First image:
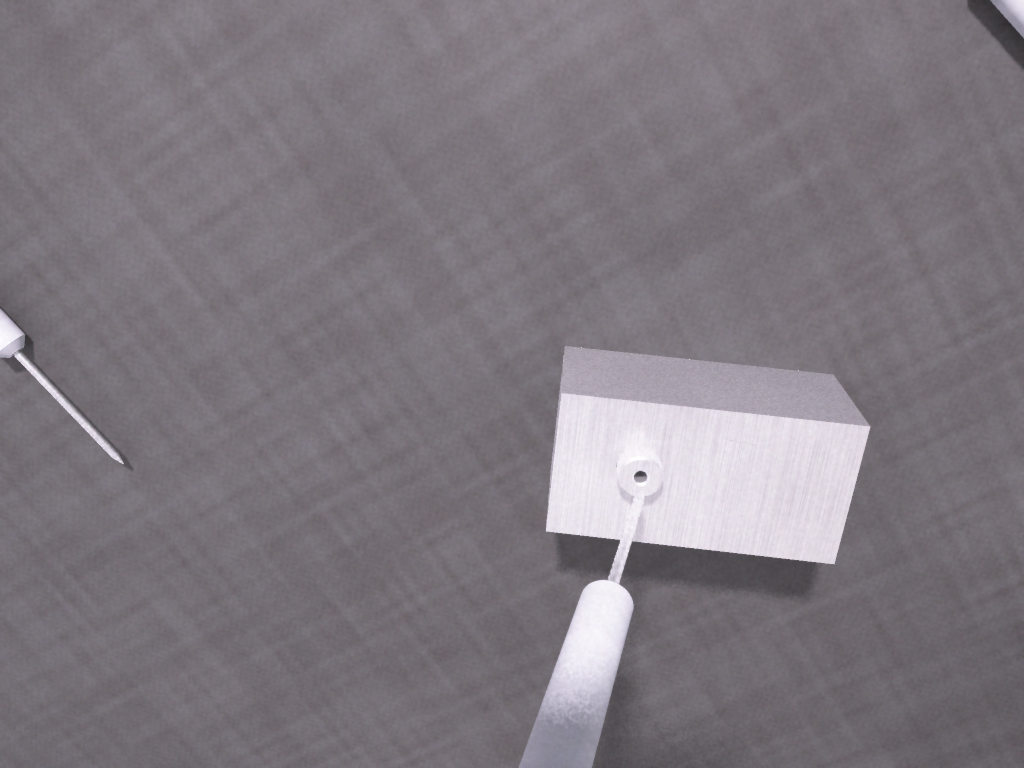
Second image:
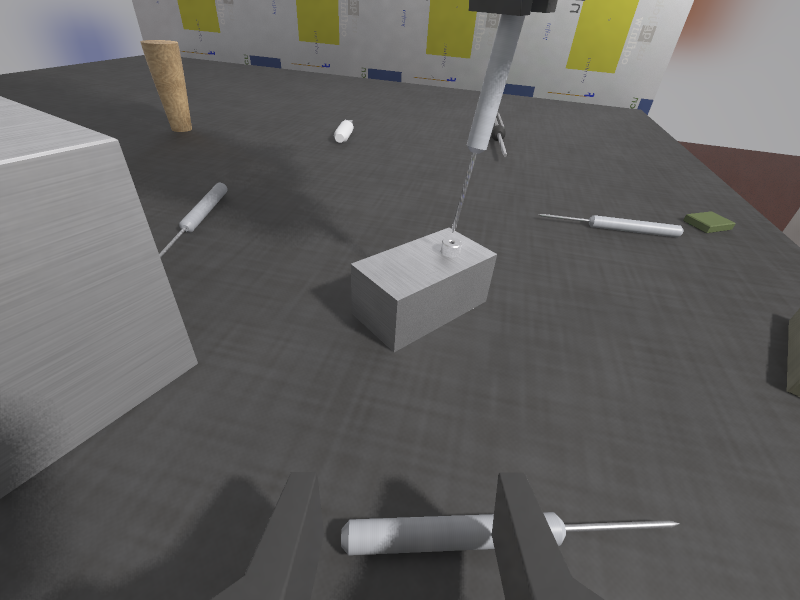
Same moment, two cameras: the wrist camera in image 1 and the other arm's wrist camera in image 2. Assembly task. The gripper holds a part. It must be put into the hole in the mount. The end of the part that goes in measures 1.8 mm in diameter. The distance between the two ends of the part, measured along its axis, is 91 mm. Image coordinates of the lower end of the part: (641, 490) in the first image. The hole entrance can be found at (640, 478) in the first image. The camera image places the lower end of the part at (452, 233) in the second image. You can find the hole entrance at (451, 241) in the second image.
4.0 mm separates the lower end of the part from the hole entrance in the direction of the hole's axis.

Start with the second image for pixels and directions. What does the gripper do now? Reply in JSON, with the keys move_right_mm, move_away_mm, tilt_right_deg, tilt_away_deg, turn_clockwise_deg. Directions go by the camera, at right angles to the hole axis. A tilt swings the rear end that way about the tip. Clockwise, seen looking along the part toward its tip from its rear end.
{"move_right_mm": 0.4, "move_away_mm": -0.3, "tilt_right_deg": -7, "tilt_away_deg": -9, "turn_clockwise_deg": 0}
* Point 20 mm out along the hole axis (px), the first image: (647, 535)
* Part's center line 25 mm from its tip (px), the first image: (618, 565)
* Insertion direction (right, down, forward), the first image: [0.08, -0.37, 0.92]
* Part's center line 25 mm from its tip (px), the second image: (468, 173)
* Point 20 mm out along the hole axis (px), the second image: (458, 197)
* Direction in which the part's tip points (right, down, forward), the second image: [-0.20, 0.86, 0.47]
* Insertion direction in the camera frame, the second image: [-0.07, 0.80, 0.60]
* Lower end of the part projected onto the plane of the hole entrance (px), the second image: (451, 241)
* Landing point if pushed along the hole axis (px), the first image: (640, 480)
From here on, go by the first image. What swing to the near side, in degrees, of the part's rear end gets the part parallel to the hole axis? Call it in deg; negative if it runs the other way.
-2
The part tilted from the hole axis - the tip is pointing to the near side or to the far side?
Far side
